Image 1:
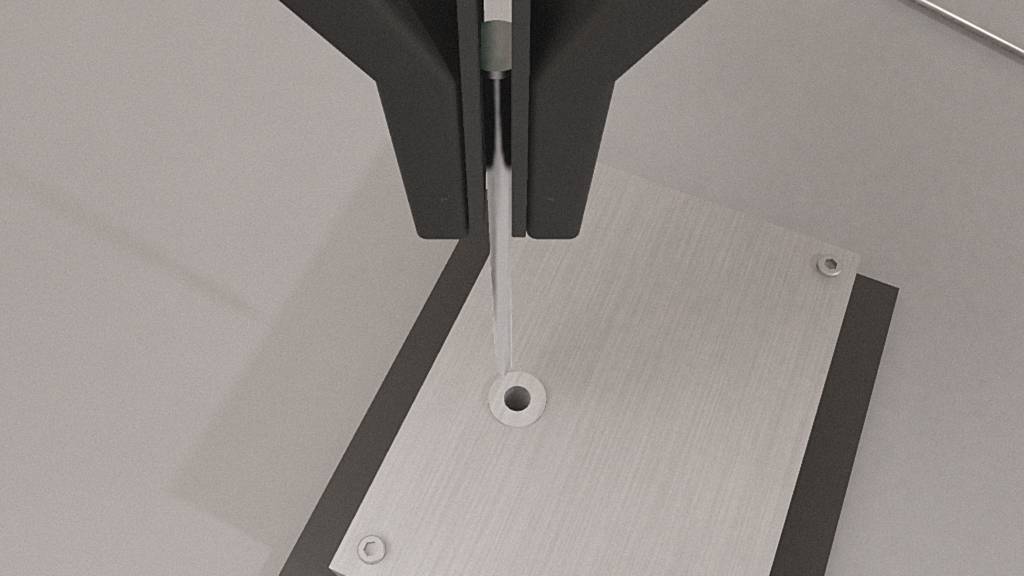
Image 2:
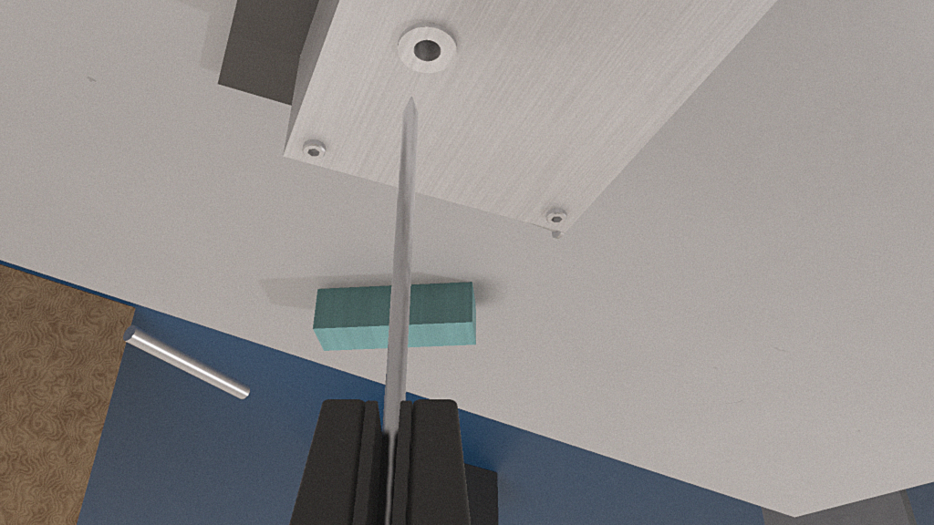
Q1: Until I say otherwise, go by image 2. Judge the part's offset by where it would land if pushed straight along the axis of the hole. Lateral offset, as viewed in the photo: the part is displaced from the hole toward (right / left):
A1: Left
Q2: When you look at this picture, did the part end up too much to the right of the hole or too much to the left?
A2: left
